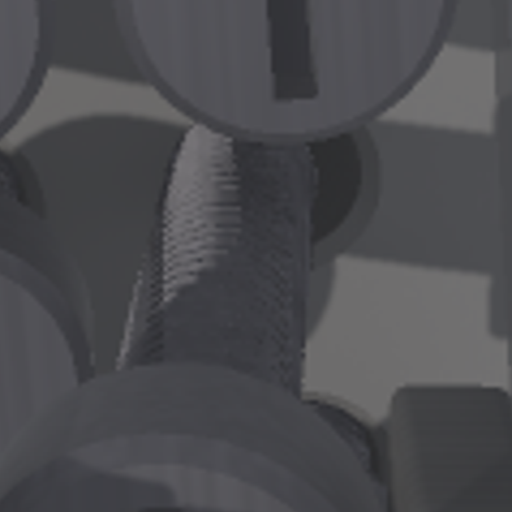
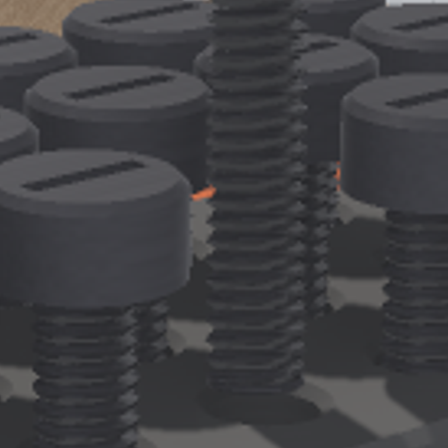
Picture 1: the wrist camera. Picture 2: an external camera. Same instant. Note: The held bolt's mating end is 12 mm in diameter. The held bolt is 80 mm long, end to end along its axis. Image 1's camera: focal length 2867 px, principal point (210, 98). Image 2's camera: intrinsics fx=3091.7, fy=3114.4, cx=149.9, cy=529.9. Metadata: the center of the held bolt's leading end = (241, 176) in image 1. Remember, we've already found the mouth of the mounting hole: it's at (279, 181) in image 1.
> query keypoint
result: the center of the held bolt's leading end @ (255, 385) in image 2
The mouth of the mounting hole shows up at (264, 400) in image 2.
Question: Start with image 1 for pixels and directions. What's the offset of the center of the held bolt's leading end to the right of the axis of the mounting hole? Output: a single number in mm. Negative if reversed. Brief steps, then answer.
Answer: Leading end at (241, 176), mounting hole at (279, 181)
Gap along the axis ≈ 0.8 mm
Pushed straight in, it lands at (241, 172)
Its miss has a component of 35.3 px to the left
Scale that way ≈ 12.75 px/mm
Offset = 35.3 / 12.75 = 2.8 mm
So: -2.8

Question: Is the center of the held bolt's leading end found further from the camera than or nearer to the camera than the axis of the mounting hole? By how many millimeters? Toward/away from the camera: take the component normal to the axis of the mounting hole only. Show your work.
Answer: Image 1: leading end at (241, 176), mounting hole at (279, 181)
Image 2: leading end at (255, 385), mounting hole at (264, 400)
Let g be the gap along the axis, d the offset away from image 1's camera, and s the offset to the right in image 1
s ≈ -2.8 mm
In image 1 it looks -1.0 mm out along the axis: 0.38 g + 0.92 d + 0.01 s = -1.0
In image 2 it looks 1.8 mm out along the axis: 0.94 g - 0.26 d - 0.23 s = 1.8
Solving: g = 0.8 mm, d = -1.4 mm
So: Nearer, 1.4 mm

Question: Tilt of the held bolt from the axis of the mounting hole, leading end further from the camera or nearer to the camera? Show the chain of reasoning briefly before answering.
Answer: Leading end at (241, 176)
50 mm back along its center line: (202, 423)
If it were straight, that would be at (296, 478)
The difference has a component of 68.0 px nearer to the camera
At about 14.5 px/mm, that's 68.0 / 14.5 = 4.7 mm
Its tail end leans asin(4.7 / 50) = 5° that way, so its leading end points further from the camera
So: Further

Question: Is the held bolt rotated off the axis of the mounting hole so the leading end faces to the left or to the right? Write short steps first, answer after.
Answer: Leading end at (241, 176)
50 mm back along its center line: (202, 423)
If it were straight, that would be at (296, 478)
The difference has a component of 81.6 px to the left
At about 16.25 px/mm, that's 81.6 / 16.25 = 5.0 mm
Its tail end leans asin(5.0 / 50) = 6° that way, so its leading end points to the right
So: Right
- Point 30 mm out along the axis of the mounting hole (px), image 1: (313, 345)
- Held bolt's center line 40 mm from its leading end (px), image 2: (257, 37)
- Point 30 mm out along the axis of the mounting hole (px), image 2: (269, 148)
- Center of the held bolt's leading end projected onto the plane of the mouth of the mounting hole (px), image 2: (255, 392)

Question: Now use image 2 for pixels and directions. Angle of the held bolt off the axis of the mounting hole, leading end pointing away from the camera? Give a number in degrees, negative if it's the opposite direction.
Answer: -8

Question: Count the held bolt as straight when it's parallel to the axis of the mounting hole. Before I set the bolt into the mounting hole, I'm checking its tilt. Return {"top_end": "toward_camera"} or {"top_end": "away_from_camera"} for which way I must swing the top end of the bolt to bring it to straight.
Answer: {"top_end": "toward_camera"}
